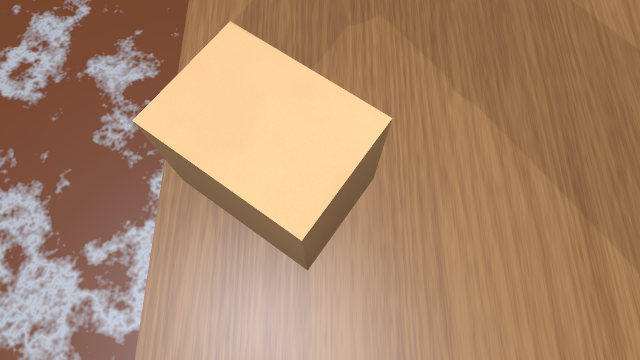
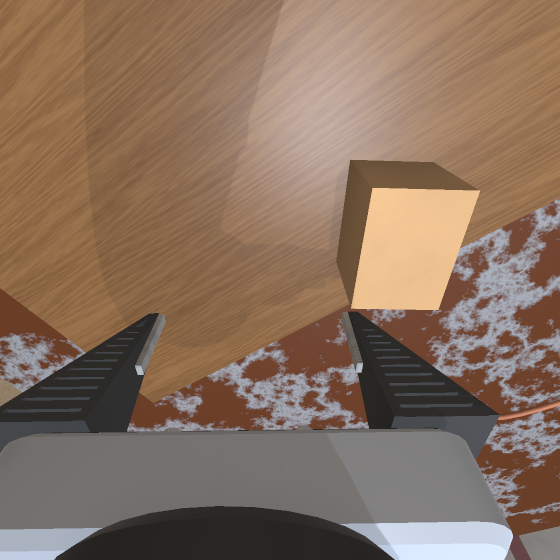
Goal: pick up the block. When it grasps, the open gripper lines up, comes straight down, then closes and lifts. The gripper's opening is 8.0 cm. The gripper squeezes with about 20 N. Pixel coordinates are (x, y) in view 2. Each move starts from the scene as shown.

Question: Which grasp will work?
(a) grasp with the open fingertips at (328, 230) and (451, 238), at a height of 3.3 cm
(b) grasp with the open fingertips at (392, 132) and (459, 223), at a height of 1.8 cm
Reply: (a)
